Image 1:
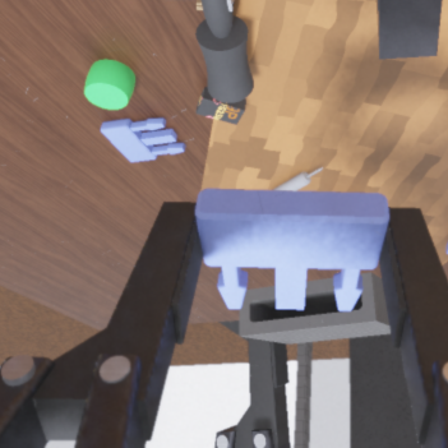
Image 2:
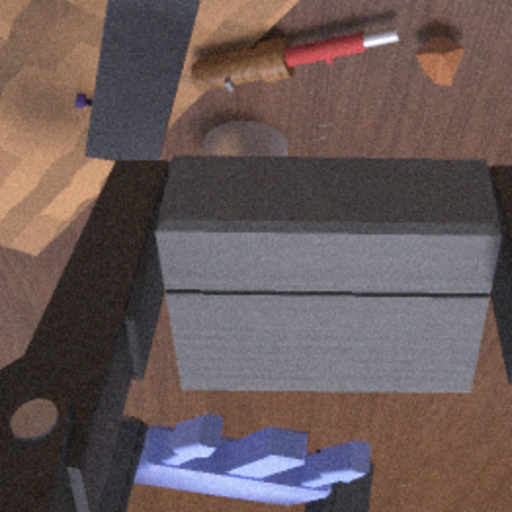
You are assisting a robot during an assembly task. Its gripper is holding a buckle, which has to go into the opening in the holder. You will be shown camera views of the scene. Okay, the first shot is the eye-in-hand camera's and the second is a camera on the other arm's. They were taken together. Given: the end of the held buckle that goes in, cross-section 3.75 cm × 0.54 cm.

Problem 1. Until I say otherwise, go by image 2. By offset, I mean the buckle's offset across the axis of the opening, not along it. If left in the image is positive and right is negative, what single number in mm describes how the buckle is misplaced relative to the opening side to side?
+6.9 mm

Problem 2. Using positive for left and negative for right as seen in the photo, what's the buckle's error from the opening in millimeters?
+6.9 mm

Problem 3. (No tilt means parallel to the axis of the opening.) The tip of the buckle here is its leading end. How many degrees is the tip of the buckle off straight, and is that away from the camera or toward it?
20°, toward the camera

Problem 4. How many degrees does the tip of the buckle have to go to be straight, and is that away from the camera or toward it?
20°, away from the camera

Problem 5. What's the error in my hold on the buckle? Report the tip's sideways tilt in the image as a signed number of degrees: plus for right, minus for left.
24°

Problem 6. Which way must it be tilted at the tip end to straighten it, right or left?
left

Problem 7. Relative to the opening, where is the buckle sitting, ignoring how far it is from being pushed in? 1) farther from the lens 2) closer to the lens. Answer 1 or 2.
2
